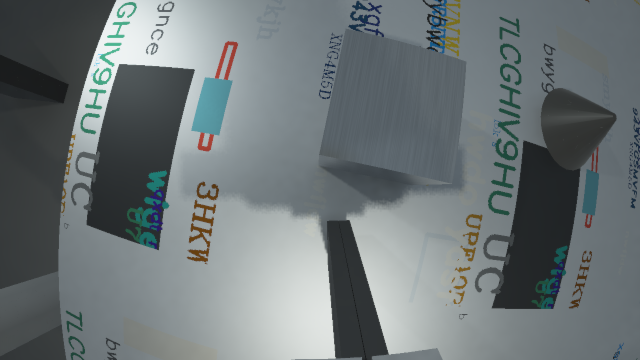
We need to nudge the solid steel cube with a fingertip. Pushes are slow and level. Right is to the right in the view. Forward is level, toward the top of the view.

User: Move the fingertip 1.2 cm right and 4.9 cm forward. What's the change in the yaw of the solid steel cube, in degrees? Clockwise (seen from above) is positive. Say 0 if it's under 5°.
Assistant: 9

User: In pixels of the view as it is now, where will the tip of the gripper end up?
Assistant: (363, 139)

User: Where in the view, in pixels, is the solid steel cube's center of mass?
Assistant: (385, 117)
